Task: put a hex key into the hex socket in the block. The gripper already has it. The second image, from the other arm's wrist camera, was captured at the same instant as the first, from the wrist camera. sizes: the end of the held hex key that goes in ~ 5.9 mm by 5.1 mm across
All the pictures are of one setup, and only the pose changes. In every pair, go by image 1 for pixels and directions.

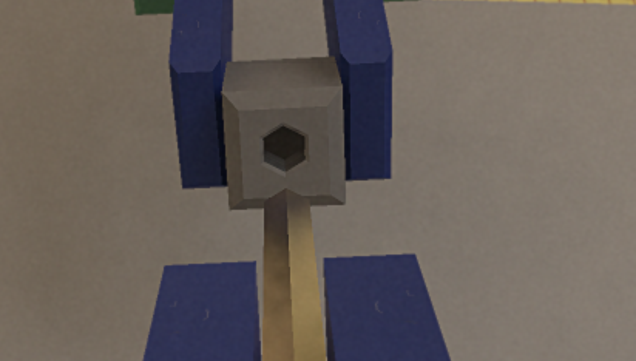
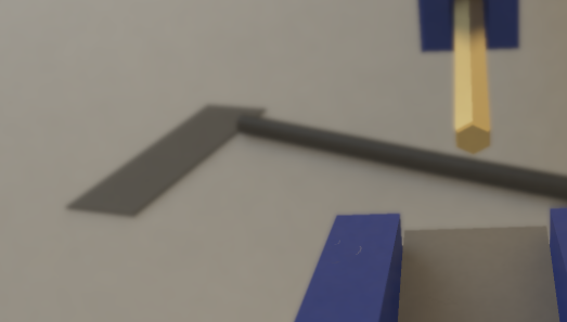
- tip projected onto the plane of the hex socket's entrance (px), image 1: [284, 149]

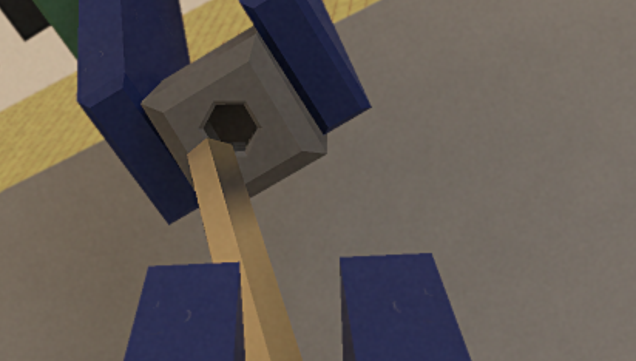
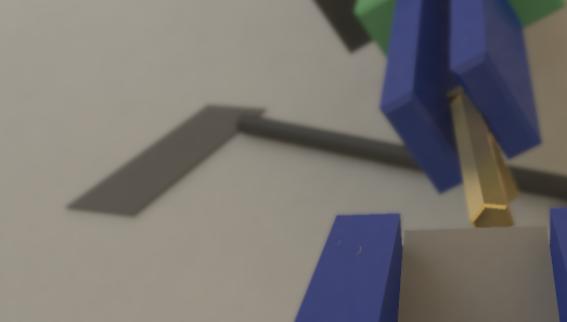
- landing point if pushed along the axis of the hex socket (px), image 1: [218, 145]

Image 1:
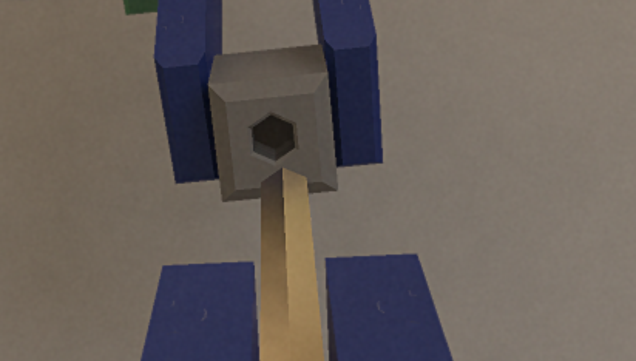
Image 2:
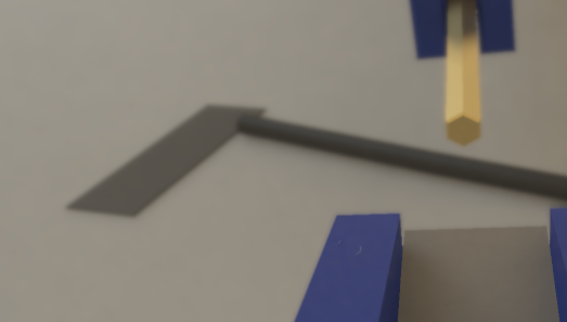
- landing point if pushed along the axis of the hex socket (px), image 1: [282, 130]
